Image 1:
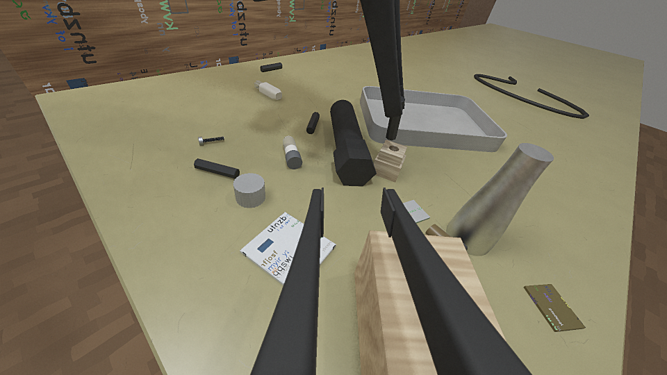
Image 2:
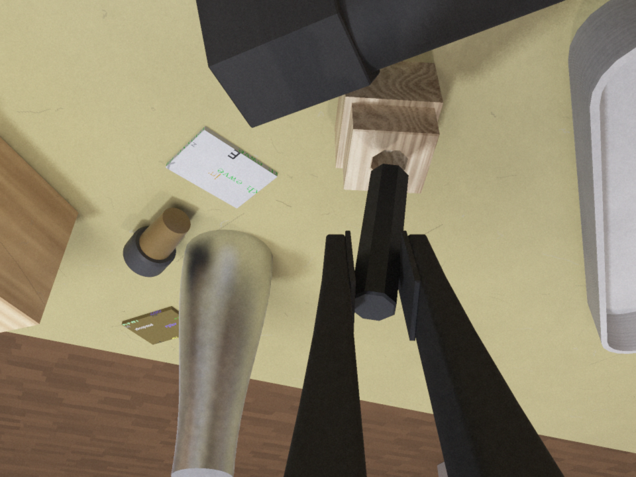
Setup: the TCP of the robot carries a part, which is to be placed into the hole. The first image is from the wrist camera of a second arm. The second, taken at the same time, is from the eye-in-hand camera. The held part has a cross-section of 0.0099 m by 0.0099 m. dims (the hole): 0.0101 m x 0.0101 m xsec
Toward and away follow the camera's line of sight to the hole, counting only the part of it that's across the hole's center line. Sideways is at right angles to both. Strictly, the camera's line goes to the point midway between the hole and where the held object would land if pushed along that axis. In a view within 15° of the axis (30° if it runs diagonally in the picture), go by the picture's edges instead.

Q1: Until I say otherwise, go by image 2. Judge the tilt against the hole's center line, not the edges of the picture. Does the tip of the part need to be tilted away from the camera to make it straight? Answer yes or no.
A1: no
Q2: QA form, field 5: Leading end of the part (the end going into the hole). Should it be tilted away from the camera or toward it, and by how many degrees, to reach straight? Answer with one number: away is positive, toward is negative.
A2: -6°
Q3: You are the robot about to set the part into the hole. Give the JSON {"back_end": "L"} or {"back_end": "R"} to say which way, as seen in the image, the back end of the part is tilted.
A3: {"back_end": "L"}
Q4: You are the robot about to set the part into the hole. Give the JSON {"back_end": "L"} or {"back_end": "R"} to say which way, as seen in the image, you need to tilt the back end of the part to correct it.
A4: {"back_end": "R"}
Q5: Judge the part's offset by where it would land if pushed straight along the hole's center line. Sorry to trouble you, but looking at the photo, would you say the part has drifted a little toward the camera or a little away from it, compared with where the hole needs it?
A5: toward
